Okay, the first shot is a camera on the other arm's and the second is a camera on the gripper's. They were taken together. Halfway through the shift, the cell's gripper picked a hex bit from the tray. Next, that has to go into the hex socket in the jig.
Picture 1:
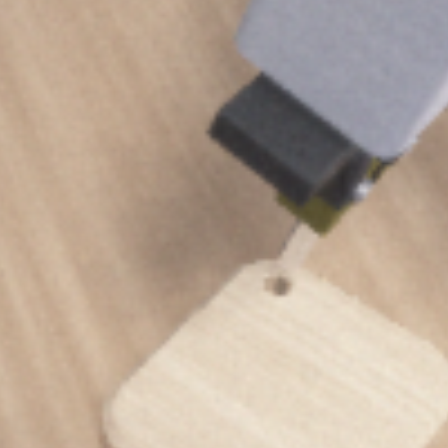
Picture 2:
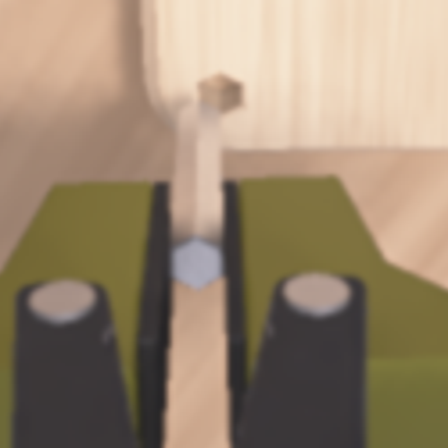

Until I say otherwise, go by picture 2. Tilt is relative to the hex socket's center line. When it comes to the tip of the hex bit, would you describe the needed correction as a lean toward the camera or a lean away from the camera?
Toward
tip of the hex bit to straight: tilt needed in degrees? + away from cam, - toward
-13°
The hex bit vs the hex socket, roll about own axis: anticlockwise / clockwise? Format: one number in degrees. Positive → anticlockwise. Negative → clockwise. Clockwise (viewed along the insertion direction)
1
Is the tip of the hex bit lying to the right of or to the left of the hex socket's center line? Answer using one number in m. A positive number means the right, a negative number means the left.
-0.0025
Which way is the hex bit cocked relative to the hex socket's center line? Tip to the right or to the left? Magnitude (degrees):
0 degrees
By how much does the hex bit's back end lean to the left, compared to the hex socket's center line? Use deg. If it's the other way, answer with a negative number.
0
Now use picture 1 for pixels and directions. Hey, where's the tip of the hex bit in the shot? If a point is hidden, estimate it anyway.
x=287, y=261
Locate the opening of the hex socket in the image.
x=277, y=283
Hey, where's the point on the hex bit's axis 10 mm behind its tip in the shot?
x=303, y=235
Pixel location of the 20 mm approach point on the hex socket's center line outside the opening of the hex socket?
x=291, y=217
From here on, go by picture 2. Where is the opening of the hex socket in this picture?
x=220, y=97
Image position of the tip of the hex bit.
x=199, y=120
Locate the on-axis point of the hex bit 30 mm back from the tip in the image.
x=197, y=236
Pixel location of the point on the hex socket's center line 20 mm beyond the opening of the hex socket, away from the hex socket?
x=220, y=200
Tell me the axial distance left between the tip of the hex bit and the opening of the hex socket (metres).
0.0050 m
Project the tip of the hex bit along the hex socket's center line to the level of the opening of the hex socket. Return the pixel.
x=200, y=97
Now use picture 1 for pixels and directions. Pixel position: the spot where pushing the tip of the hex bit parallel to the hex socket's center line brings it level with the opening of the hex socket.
x=283, y=277
